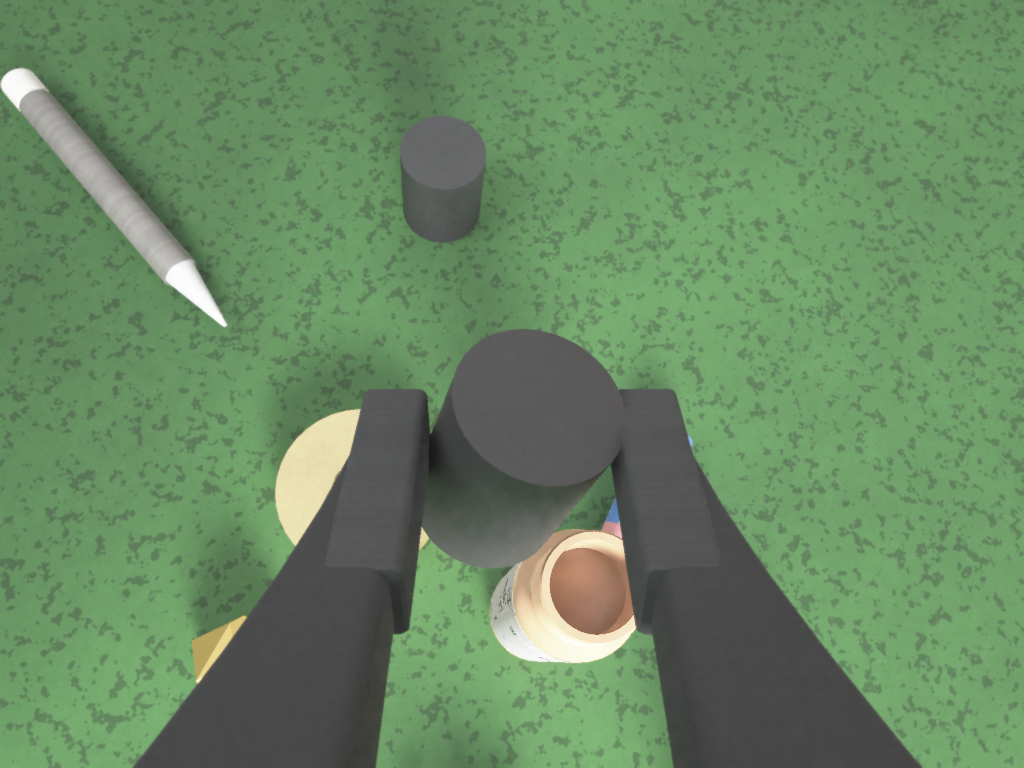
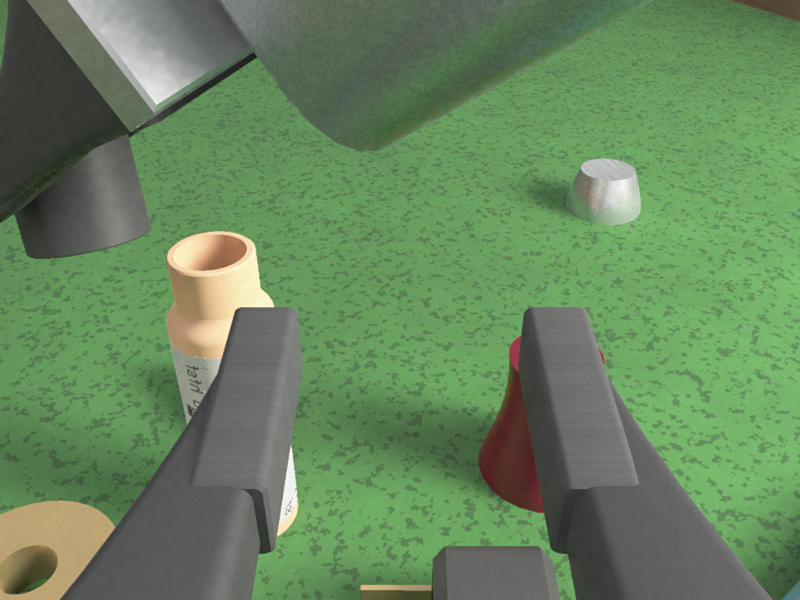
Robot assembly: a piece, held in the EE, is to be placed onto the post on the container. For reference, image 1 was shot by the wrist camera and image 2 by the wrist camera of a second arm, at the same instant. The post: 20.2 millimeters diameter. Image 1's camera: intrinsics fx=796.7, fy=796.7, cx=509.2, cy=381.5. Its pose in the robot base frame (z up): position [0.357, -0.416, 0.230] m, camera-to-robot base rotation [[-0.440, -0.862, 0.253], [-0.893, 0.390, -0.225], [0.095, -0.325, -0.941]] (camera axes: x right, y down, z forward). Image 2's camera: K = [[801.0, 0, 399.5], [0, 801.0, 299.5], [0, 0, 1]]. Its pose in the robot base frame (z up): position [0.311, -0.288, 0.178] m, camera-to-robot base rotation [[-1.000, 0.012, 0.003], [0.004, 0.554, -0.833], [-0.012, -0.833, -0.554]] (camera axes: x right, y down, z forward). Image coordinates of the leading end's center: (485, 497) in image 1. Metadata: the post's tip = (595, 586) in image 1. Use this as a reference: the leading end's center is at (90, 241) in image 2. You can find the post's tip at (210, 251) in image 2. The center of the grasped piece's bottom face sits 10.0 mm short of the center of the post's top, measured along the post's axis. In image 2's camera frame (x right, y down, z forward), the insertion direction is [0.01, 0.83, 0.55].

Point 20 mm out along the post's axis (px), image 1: (620, 575)
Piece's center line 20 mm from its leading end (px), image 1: (517, 442)
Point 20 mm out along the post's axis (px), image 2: (197, 171)
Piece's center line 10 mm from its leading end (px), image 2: (77, 194)
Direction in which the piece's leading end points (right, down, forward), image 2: [0.15, 0.94, 0.31]
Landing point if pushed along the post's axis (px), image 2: (101, 281)
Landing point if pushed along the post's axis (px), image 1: (481, 507)
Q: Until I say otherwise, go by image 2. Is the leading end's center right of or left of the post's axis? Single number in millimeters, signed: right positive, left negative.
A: -24.2
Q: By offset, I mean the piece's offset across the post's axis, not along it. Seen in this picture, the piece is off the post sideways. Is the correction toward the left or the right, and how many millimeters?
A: Toward the right, 24.2 mm
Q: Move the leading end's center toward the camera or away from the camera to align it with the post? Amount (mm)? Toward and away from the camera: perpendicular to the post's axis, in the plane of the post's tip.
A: 4.4 mm away
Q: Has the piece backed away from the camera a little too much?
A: No
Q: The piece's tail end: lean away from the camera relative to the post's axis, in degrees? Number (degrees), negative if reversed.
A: 17
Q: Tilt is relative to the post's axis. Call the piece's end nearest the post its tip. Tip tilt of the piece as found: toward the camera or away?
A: As found, the tip is tilted 17° toward the camera.
